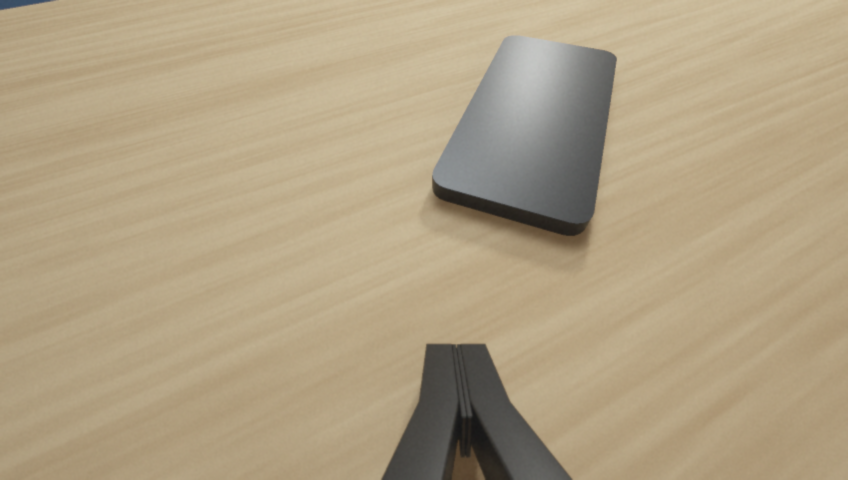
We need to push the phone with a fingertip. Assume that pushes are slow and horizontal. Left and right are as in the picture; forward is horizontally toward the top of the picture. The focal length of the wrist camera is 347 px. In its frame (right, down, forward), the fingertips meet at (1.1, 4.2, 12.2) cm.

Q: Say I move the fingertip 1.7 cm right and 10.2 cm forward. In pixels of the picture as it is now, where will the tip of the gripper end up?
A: (478, 160)

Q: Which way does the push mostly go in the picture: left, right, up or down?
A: up

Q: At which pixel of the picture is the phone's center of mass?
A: (536, 113)

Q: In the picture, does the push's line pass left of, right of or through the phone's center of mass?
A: Left of it

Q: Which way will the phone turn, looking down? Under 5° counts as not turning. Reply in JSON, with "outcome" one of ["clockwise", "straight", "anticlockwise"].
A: {"outcome": "clockwise"}
